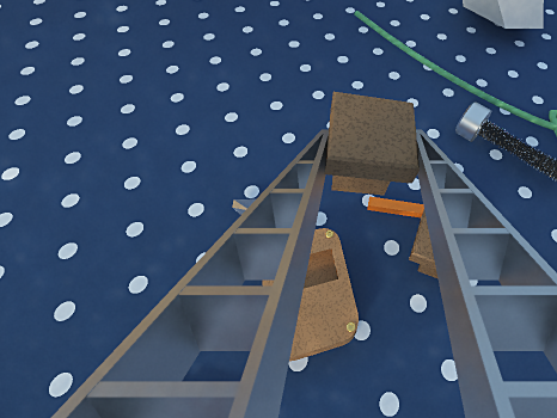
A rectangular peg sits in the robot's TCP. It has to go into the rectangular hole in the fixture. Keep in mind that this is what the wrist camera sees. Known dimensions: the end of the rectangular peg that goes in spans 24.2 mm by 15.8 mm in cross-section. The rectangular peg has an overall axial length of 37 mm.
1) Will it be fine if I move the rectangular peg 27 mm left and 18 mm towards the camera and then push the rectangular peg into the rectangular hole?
Not yet. Swing the rectangular peg's top 8° left, pivoting on its tip. Roll it 16° counterclockwise, as seen from its top. Then make that move, and push it straight in.

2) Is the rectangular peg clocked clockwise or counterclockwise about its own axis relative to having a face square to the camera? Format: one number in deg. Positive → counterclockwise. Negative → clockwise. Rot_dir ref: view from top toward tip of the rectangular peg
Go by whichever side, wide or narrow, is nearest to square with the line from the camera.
14
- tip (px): (358, 178)
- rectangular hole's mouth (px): (312, 269)
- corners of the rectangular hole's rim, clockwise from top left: (287, 259), (331, 248), (338, 279), (291, 291)
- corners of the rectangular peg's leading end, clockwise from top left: (333, 161), (383, 166), (384, 195), (331, 190)
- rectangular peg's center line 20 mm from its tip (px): (366, 153)
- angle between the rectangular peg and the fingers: 65°
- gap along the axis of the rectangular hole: 73 mm
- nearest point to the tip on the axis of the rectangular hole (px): (300, 217)
